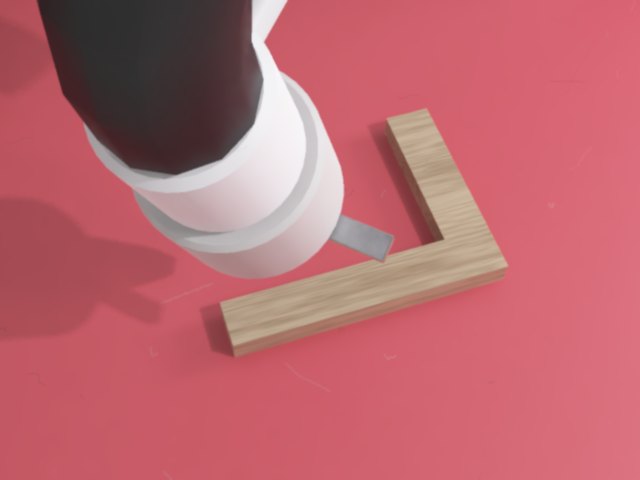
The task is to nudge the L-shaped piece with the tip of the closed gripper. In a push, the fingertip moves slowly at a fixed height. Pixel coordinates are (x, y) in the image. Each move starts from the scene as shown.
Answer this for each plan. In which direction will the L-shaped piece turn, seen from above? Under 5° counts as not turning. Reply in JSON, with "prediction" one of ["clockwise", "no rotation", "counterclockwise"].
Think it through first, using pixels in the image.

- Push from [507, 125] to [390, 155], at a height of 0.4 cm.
Center of mass: [392, 246]
Looking along the push, its line passes 5.9 cm right of the center of mass.
Pushing on the right turns it counterclockwise.
Answer: {"prediction": "counterclockwise"}

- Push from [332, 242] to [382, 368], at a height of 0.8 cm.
Center of mass: [392, 246]
Looking along the push, its line passes 3.0 cm right of the center of mass.
Pushing on the right turns it counterclockwise.
Answer: {"prediction": "counterclockwise"}
